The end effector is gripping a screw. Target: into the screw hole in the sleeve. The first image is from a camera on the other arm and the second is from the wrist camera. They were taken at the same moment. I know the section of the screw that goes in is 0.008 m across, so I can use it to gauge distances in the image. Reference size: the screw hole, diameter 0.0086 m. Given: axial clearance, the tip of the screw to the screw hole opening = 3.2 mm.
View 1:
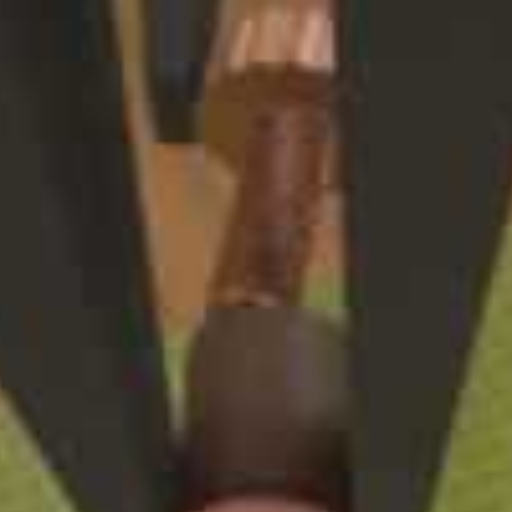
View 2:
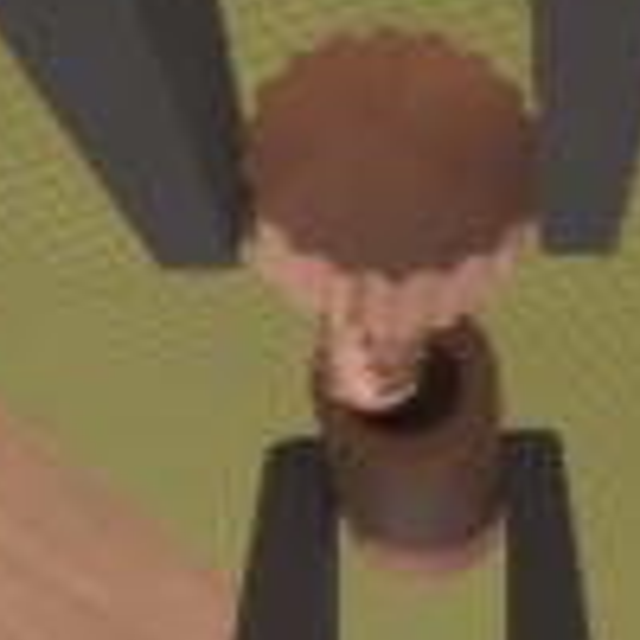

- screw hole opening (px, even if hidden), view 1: [273, 355]
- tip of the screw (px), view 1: [248, 323]
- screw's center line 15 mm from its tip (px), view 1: [280, 190]
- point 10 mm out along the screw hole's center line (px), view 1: [277, 263]
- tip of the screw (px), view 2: [370, 362]
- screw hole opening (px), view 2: [403, 377]
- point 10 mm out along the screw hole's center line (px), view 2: [392, 312]
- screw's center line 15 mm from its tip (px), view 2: [380, 262]
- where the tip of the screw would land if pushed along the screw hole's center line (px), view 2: [374, 382]
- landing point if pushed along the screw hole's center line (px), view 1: [246, 353]

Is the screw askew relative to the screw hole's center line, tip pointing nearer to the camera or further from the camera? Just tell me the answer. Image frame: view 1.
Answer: further

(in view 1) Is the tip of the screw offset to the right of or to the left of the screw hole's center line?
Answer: left

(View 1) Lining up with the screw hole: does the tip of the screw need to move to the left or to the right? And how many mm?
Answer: 2.2 mm right

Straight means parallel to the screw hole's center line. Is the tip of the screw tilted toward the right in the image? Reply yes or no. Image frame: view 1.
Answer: no

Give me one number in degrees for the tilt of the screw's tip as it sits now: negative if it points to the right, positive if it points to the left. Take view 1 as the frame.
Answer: +7.8°
